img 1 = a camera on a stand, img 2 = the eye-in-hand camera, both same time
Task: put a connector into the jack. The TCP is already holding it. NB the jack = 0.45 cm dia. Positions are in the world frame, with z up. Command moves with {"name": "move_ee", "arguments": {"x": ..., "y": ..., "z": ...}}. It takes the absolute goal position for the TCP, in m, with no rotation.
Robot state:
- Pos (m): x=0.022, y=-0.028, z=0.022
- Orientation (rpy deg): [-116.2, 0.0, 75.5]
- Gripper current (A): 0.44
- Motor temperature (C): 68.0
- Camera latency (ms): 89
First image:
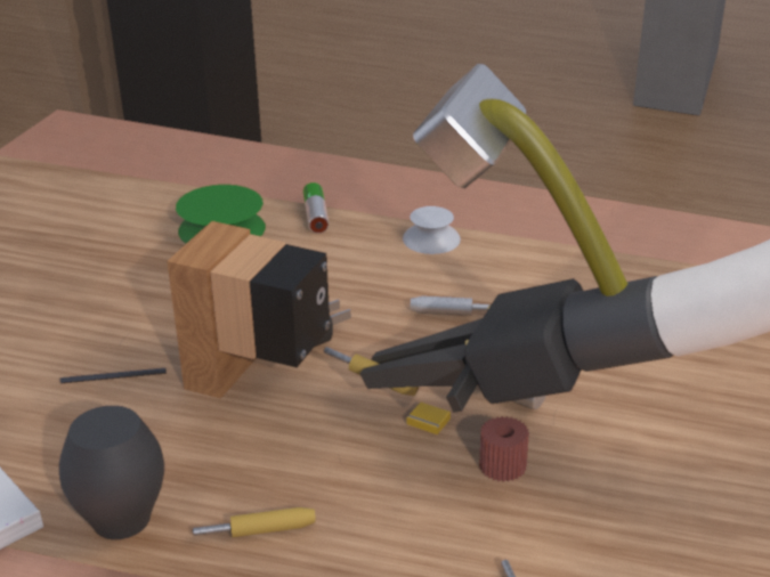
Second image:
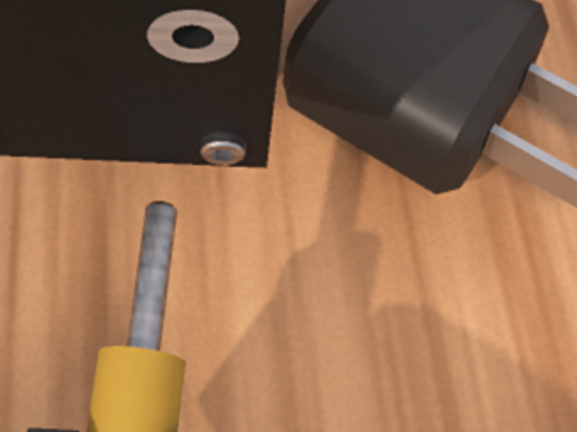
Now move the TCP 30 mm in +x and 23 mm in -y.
{"name": "move_ee", "arguments": {"x": 0.052, "y": -0.051, "z": 0.022}}
